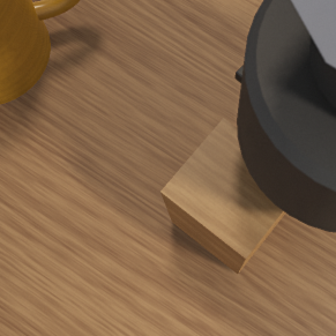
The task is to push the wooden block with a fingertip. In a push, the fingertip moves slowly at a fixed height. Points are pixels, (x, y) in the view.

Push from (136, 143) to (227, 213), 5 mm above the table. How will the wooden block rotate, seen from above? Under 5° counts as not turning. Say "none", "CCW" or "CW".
none
